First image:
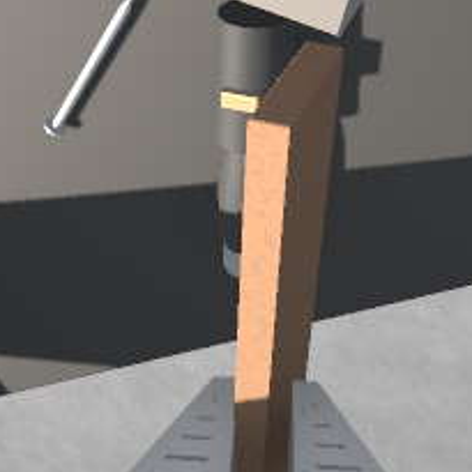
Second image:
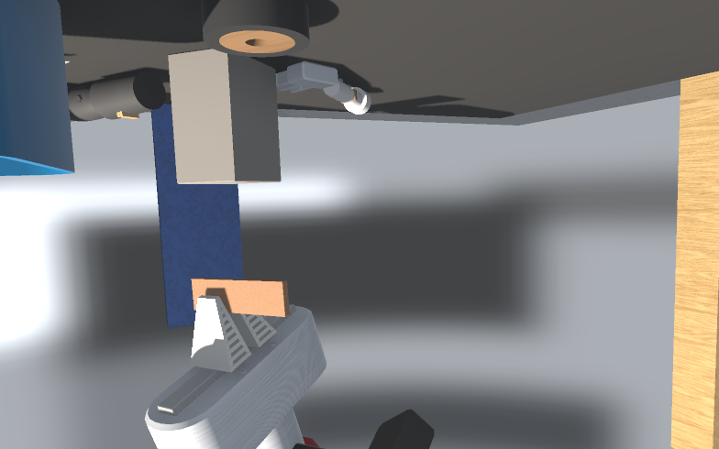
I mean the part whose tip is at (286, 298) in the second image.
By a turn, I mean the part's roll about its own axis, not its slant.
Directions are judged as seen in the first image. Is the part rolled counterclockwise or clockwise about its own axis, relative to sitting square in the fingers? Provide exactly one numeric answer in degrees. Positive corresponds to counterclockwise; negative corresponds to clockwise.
-17
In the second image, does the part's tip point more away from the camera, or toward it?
Toward
